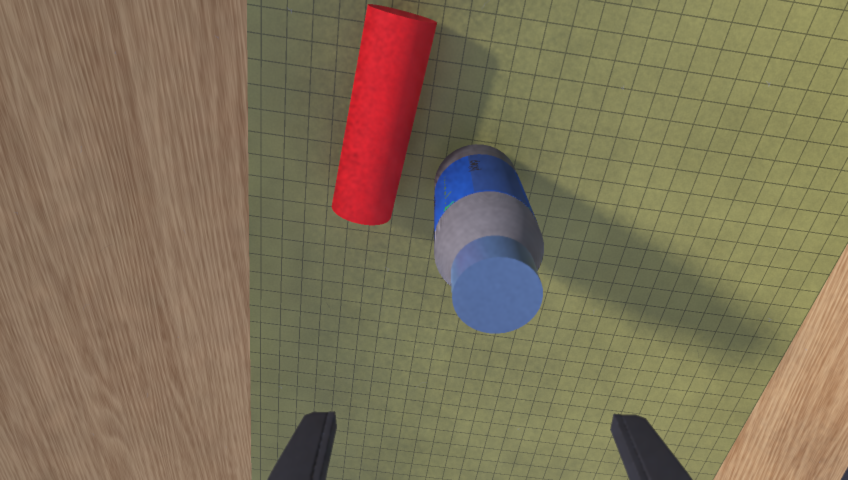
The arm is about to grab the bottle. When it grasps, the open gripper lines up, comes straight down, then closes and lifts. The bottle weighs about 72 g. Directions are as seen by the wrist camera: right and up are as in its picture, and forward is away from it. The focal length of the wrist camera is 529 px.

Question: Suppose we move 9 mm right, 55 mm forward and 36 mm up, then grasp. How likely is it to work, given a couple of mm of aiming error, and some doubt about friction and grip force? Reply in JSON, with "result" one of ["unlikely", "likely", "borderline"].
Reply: {"result": "likely"}

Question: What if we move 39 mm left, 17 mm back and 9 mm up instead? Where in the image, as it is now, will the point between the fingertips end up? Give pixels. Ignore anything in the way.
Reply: [292, 401]

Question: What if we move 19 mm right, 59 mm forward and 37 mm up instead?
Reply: [511, 257]
